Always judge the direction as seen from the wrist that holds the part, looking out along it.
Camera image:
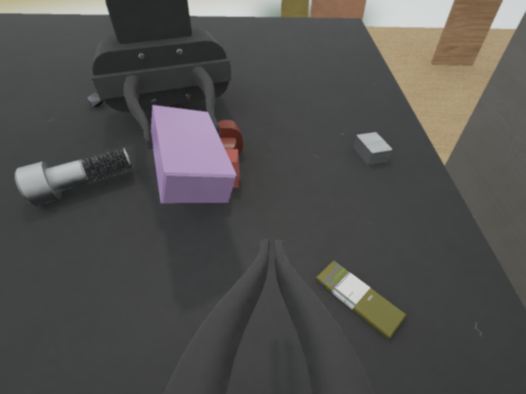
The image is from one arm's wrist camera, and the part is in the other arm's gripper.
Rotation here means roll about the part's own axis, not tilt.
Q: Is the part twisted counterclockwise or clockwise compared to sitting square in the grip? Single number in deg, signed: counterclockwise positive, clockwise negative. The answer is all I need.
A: 17.9

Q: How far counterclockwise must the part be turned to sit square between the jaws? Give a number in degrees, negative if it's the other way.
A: -17.9
